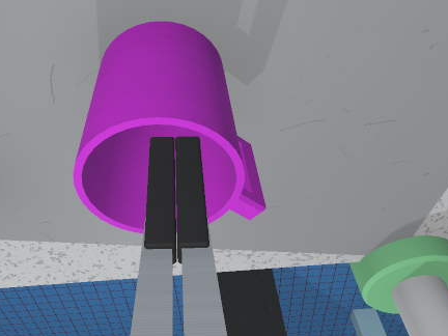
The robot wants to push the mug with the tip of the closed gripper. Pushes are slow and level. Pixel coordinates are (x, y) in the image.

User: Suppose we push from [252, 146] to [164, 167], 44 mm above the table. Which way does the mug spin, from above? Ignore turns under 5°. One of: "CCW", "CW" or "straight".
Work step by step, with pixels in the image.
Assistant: In the image, it goes mostly left.
The center of mass is at [170, 120]. Projected to the push's height, it's at [170, 132].
The push's line passes below the center of mass.
Pushing left, below the center of mass, turns it clockwise.
Answer: CW
